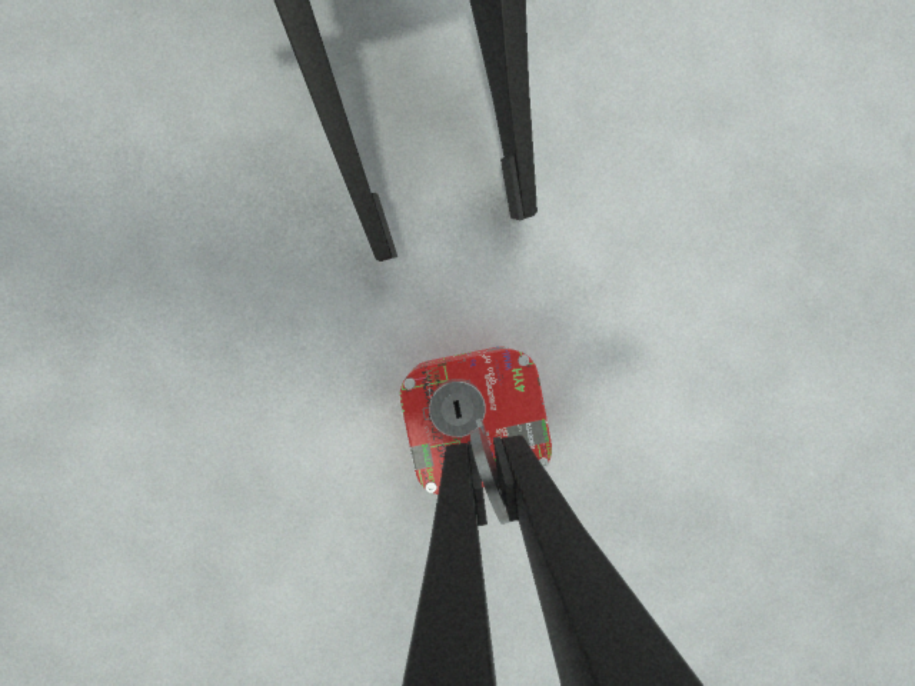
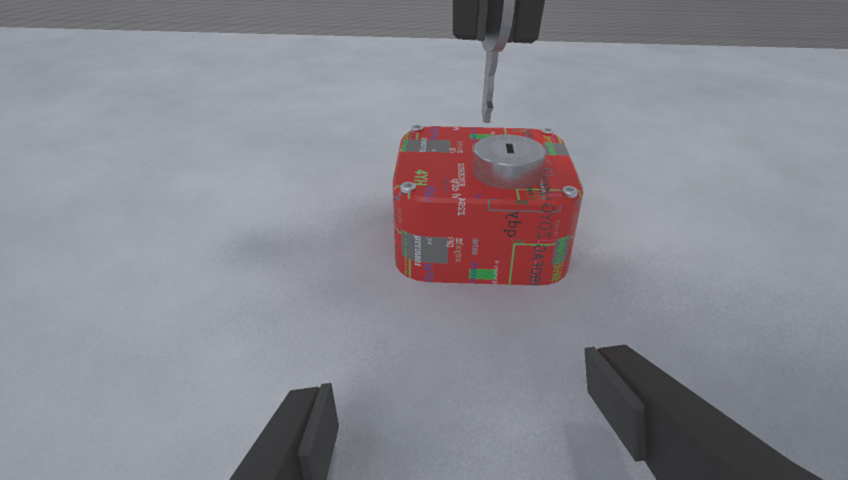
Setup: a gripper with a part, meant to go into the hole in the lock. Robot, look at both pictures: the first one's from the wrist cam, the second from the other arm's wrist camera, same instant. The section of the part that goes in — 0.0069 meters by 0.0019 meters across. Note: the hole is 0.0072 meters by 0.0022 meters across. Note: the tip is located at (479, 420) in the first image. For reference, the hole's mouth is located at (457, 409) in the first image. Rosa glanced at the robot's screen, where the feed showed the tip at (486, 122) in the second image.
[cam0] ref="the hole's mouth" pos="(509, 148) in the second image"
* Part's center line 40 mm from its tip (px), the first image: (493, 487)
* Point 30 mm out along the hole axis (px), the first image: (459, 430)
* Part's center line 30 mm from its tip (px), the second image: (495, 17)
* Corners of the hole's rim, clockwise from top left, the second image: (505, 143), (512, 143), (514, 153), (507, 153)
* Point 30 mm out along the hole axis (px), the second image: (520, 49)
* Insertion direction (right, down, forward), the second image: [-0.01, 0.83, 0.56]
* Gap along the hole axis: 7 mm
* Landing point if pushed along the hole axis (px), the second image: (485, 141)
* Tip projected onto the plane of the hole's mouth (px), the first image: (478, 416)
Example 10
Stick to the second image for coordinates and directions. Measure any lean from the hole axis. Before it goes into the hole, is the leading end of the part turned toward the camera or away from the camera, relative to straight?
toward
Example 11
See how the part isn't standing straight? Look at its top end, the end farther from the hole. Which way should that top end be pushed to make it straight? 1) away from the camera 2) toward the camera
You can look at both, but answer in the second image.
2
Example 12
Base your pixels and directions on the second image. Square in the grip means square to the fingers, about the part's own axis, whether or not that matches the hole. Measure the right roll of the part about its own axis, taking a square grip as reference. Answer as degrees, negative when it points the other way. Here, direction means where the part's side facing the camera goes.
14
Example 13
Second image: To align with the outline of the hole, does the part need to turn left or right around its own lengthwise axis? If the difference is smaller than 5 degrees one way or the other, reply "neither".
Left
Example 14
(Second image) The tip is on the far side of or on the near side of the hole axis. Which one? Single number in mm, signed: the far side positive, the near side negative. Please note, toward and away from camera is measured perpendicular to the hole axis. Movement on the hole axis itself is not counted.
4
